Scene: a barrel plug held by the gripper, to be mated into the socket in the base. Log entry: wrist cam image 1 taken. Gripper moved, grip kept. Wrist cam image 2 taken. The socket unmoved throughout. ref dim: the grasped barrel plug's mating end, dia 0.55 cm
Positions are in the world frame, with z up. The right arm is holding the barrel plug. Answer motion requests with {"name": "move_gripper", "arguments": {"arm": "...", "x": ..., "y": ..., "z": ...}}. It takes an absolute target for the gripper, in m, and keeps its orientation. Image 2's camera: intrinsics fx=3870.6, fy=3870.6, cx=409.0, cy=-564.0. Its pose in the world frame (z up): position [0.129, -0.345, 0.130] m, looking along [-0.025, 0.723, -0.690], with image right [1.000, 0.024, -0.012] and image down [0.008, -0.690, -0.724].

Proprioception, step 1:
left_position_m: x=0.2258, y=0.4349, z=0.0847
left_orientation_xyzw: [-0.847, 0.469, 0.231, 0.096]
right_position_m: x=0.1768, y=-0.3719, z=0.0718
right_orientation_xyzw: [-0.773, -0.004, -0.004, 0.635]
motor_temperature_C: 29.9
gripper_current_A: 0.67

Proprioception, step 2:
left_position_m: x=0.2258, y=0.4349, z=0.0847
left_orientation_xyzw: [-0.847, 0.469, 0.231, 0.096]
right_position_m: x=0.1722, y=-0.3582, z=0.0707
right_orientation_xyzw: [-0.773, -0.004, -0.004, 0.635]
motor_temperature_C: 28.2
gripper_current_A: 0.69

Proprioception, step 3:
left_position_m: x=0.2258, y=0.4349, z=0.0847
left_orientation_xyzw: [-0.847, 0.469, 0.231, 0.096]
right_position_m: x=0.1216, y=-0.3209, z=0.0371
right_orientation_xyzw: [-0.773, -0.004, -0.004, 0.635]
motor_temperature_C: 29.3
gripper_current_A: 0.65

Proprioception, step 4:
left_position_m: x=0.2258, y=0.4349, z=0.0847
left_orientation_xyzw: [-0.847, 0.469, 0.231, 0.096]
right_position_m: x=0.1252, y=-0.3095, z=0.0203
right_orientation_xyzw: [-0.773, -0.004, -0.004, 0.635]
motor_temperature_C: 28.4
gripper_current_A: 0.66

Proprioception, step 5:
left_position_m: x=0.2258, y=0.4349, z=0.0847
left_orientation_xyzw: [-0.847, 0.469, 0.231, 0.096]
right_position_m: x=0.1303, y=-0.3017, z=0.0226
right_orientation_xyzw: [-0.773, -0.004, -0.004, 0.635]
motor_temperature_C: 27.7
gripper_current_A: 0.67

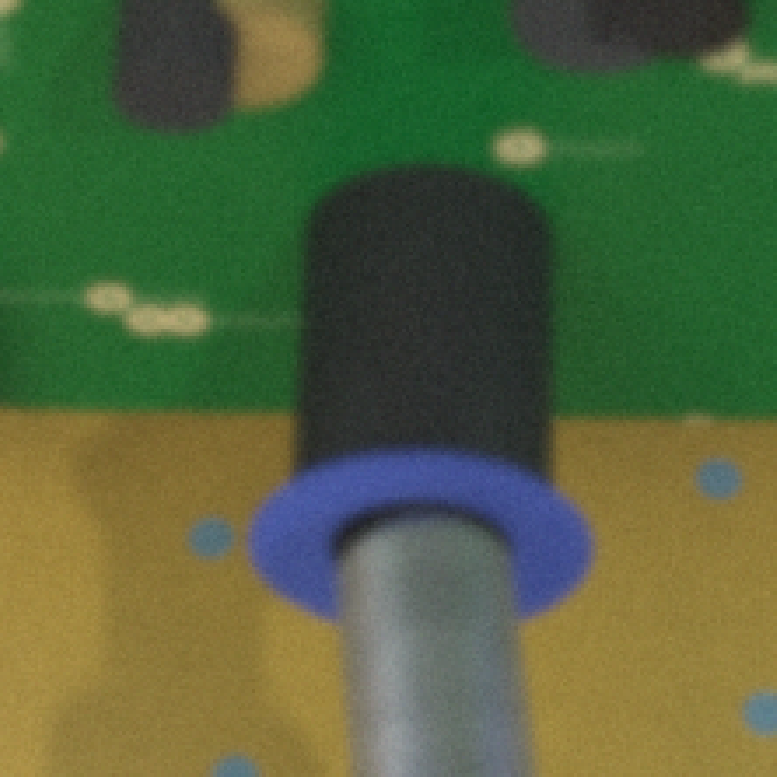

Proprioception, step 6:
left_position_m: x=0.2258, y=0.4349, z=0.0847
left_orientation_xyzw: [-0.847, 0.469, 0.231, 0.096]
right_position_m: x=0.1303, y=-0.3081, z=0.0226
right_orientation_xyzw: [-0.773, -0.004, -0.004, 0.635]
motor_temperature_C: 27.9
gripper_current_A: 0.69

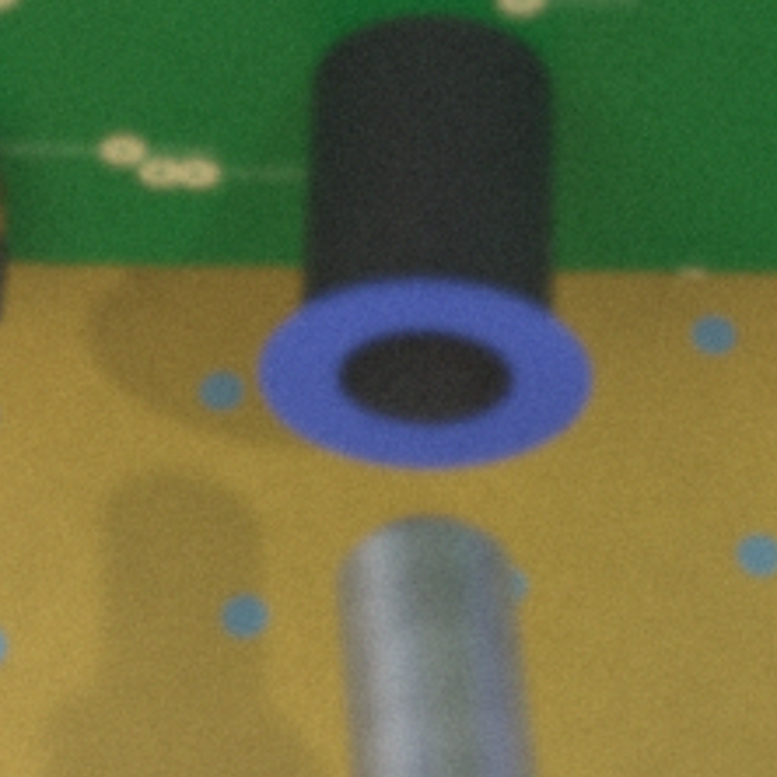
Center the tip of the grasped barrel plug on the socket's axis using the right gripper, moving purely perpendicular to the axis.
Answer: {"name": "move_gripper", "arguments": {"arm": "right", "x": 0.1302, "y": -0.3081, "z": 0.0181}}
